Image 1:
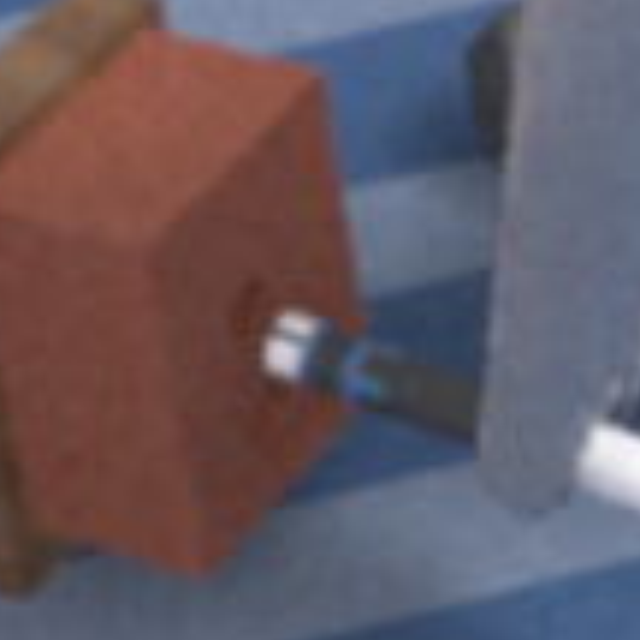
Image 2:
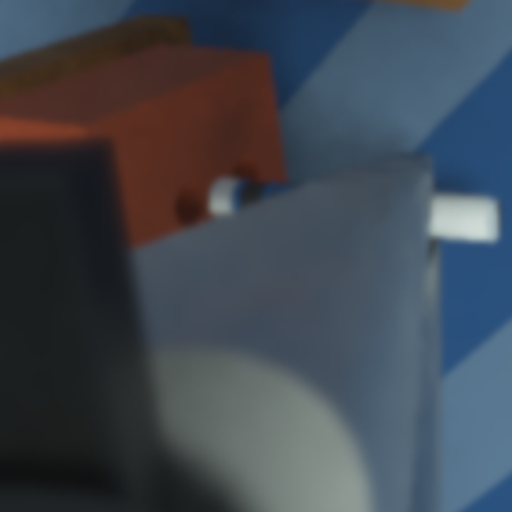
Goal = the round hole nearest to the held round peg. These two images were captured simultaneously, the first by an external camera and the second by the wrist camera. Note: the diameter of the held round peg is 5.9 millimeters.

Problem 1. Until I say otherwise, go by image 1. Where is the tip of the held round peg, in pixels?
(283, 343)

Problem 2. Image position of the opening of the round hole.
(249, 309)

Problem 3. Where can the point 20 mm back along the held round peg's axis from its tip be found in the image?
(463, 409)

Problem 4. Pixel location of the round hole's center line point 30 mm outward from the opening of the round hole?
(517, 383)

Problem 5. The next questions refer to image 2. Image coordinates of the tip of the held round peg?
(221, 198)

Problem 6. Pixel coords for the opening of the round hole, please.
(189, 206)

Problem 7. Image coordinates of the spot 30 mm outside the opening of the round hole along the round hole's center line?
(366, 229)

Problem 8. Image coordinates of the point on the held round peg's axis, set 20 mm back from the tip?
(345, 207)

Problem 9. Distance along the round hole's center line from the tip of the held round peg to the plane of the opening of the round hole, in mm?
3.2 mm

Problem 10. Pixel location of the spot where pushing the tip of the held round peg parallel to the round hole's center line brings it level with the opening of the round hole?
(204, 196)

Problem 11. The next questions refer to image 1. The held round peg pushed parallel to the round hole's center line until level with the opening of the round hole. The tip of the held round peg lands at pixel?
(256, 335)

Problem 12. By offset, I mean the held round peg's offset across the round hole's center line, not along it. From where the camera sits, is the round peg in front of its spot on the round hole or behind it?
behind

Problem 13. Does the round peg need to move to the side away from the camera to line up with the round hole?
No

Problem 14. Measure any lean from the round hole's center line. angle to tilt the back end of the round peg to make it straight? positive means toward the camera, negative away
+4°

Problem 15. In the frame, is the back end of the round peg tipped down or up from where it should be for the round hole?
down

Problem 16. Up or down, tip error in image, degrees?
Up 4°

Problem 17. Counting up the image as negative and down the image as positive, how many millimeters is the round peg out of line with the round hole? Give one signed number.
+2.2 mm

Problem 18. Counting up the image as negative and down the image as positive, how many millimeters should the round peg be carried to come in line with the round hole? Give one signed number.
-2.2 mm
